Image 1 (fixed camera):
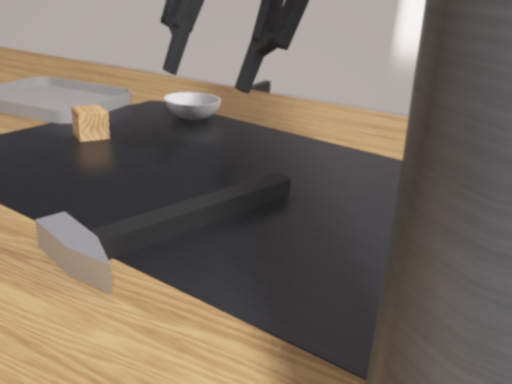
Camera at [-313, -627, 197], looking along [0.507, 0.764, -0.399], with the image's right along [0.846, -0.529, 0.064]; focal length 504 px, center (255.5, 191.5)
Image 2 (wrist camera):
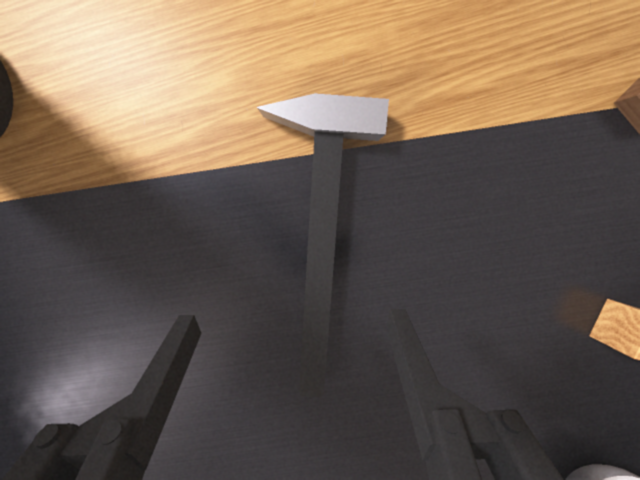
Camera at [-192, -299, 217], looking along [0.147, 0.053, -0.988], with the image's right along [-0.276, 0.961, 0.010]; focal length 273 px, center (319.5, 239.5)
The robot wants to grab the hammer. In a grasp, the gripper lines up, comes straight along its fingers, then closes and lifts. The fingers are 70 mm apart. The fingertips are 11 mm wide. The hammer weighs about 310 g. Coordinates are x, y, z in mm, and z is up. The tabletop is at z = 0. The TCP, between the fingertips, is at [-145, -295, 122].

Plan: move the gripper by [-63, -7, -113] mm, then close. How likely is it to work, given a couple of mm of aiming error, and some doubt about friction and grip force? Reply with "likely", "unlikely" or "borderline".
borderline

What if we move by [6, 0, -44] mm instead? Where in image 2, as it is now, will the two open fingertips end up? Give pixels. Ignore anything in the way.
[230, 296] and [362, 292]

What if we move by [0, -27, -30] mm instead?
[169, 279] and [317, 275]
